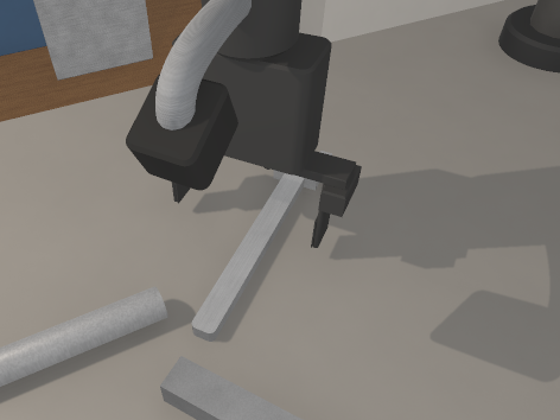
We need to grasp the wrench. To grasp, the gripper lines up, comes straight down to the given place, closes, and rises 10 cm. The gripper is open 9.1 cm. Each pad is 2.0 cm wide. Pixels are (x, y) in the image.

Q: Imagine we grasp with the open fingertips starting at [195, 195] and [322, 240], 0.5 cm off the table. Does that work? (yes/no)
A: yes
